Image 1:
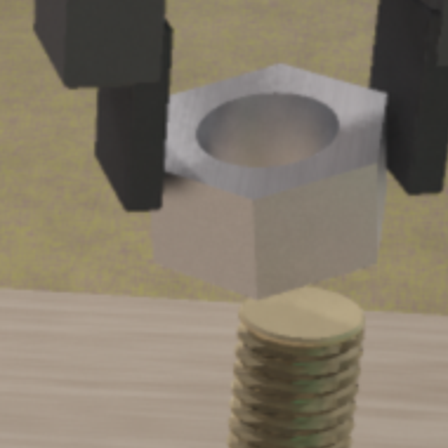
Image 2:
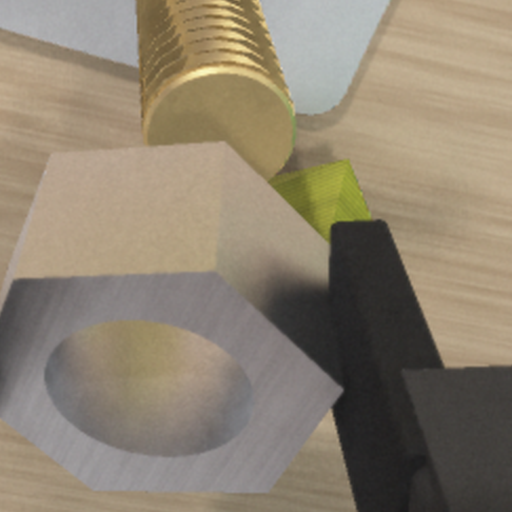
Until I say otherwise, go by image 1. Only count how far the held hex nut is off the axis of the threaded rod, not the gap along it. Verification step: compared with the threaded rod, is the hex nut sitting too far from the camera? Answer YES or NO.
NO

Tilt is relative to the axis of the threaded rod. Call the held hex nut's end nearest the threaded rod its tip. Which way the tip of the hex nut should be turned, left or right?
It should be turned to the left.

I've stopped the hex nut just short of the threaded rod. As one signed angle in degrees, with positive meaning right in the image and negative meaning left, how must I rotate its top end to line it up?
6.2°

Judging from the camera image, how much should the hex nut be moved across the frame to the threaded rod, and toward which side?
5.9 mm toward the right

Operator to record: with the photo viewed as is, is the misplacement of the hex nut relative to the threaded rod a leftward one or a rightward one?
Leftward

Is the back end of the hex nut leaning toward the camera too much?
Yes
